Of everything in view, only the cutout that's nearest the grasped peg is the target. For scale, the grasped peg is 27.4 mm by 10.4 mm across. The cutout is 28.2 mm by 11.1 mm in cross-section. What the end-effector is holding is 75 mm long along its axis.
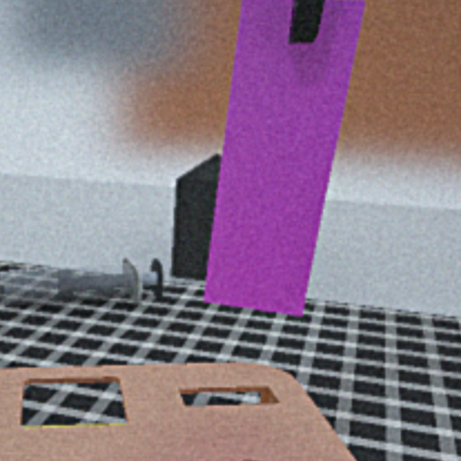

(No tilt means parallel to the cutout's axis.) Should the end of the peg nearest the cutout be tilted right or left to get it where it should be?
right
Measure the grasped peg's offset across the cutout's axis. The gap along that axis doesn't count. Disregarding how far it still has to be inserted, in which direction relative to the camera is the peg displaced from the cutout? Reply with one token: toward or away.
away
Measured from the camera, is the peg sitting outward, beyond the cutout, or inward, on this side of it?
Outward
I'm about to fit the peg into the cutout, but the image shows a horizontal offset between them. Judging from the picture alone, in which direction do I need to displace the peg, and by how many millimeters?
Left, 4.3 mm.
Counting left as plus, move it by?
4.3 mm
